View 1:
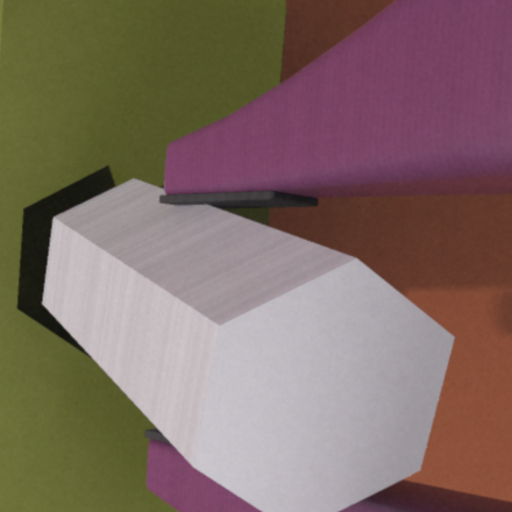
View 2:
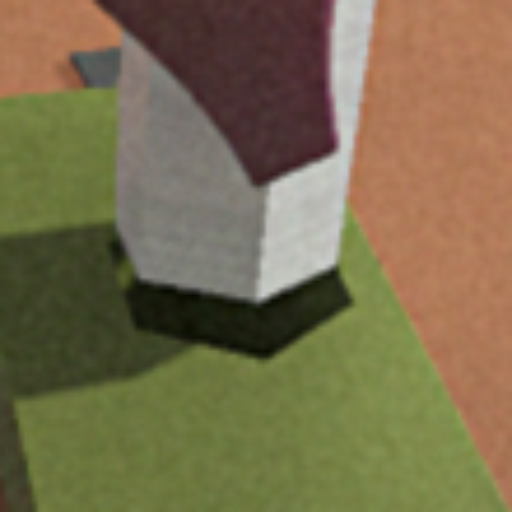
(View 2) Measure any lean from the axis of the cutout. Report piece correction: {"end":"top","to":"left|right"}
{"end":"top","to":"right"}
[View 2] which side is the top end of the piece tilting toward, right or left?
left
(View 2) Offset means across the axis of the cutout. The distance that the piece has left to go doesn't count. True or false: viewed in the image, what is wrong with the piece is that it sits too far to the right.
False
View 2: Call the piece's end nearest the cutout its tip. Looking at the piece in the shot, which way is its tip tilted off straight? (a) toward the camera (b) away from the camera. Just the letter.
a
